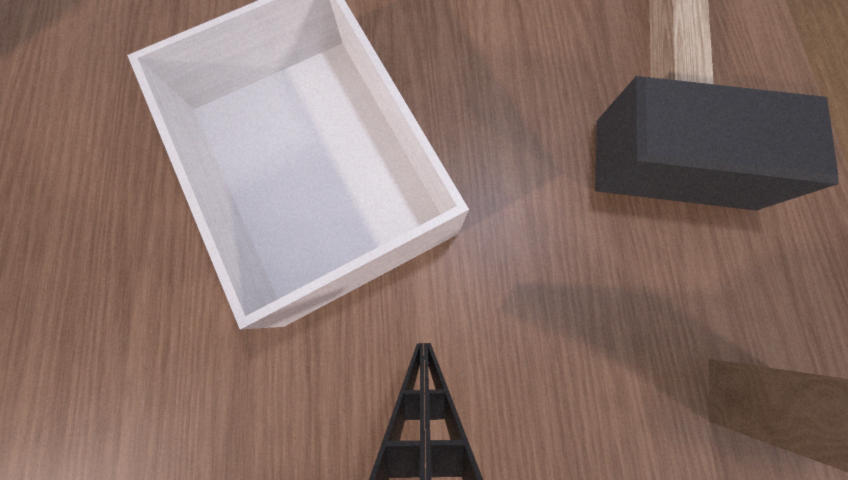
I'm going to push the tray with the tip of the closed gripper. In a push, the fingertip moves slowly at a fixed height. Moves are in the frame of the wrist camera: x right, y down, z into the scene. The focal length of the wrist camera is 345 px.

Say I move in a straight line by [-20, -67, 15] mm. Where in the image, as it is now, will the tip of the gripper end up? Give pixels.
[382, 204]

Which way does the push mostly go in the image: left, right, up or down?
up

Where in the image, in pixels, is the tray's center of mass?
[309, 157]

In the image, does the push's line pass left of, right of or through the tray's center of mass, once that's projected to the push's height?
Right of it

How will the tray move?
It slides, and turns counterclockwise by about 10° (seen from above).
